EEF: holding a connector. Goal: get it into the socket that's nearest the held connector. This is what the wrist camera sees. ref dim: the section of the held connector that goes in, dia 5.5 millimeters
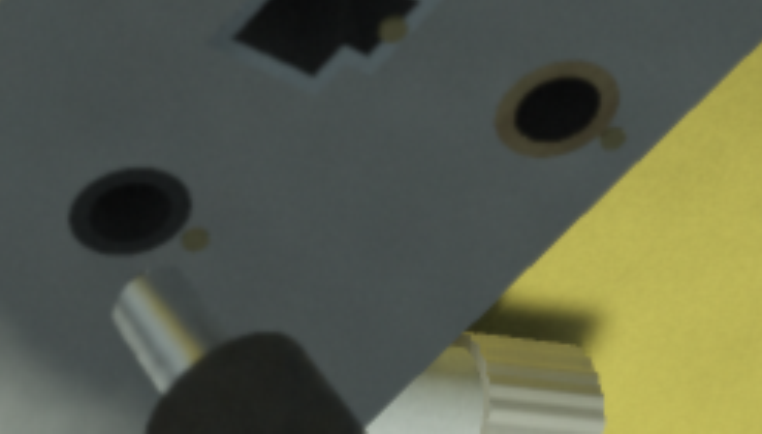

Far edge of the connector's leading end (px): (148, 311)
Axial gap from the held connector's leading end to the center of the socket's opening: 8.5 mm

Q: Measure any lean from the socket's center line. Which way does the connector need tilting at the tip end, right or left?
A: Right

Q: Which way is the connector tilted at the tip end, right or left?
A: Left
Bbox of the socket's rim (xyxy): [88, 181, 171, 241]
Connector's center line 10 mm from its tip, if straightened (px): (166, 417)
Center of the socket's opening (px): (130, 211)
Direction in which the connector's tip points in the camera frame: [-0.55, -0.44, 0.71]
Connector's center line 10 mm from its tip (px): (219, 396)
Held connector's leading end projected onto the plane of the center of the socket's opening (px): (130, 196)
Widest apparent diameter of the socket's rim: 84 px
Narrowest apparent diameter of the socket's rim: 58 px

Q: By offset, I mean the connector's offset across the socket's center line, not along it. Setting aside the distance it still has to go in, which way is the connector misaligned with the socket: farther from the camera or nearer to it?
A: Nearer
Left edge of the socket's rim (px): (88, 220)
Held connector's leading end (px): (145, 291)
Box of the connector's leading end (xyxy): [119, 267, 171, 315]
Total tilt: 20 deg
